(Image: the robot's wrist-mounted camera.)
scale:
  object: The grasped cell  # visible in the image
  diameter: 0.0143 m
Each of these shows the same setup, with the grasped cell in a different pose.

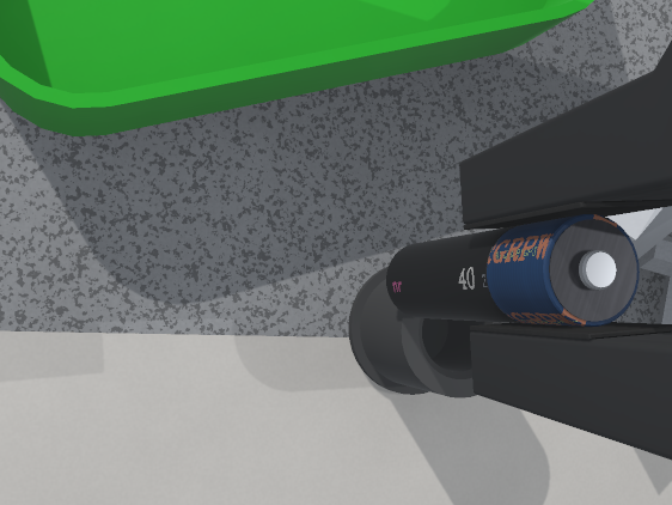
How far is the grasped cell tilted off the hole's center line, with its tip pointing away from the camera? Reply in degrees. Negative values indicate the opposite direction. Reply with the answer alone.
0
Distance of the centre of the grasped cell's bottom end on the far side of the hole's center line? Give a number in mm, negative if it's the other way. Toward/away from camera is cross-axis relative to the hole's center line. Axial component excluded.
-9.3
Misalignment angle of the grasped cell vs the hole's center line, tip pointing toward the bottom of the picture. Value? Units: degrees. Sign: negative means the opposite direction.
0

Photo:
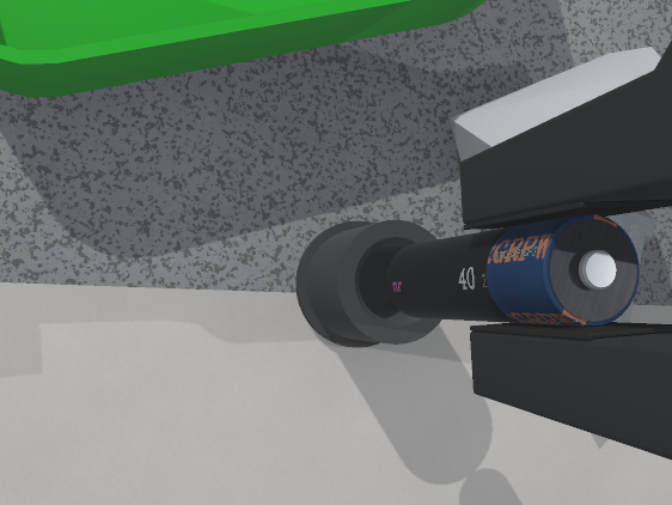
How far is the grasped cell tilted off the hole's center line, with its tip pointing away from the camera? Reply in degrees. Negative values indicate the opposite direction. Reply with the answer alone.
0
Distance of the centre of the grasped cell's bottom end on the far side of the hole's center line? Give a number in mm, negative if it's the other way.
0.0
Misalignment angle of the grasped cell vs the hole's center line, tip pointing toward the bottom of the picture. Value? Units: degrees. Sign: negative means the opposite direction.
0

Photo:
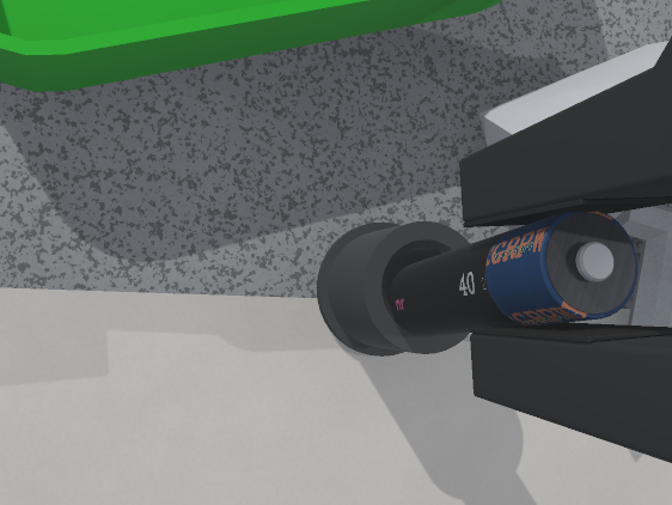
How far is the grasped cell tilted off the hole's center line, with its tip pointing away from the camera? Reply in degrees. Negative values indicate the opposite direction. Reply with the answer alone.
0
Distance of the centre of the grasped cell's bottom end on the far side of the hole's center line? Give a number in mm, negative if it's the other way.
-1.0
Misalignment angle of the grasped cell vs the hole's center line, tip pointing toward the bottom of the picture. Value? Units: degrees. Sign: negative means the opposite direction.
5
